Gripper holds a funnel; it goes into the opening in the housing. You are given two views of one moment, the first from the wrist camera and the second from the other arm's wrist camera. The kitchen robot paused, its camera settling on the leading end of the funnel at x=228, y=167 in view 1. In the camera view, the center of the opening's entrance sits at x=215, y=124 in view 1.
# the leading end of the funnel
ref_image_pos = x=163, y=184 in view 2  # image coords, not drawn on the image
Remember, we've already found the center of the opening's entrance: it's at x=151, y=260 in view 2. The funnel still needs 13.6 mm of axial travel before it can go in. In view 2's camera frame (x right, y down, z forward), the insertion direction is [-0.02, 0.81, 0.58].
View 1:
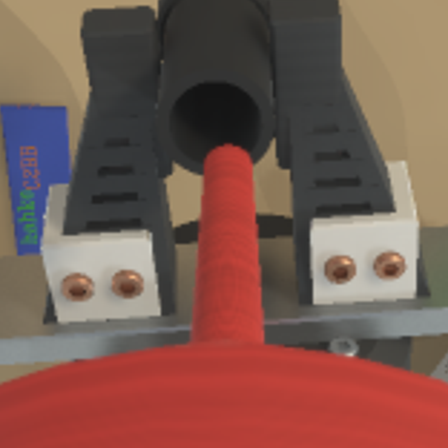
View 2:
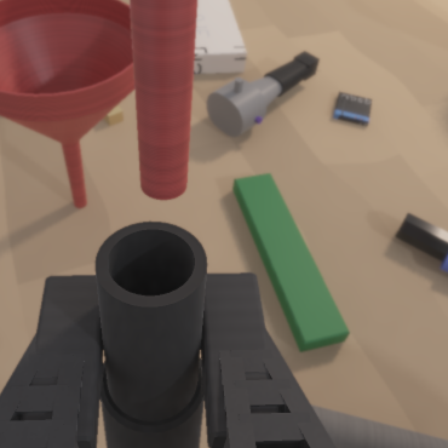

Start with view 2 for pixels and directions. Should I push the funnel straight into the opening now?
Yes. It's lined up and straight, so slide it straight in.
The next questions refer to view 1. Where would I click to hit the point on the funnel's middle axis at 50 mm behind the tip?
x=226, y=429
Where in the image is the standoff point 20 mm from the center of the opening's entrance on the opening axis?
x=214, y=198
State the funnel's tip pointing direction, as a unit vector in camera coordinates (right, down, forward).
[-0.05, -0.58, 0.81]
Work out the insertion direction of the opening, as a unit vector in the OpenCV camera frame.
[-0.05, -0.58, 0.81]
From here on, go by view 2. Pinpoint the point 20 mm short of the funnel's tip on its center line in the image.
x=163, y=40
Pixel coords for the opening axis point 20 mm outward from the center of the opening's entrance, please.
x=150, y=147
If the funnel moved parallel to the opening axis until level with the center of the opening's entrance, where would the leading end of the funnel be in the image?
x=163, y=256
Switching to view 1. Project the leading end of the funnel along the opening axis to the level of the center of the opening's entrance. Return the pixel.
x=227, y=119
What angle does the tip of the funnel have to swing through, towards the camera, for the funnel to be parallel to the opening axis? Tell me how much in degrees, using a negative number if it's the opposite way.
0
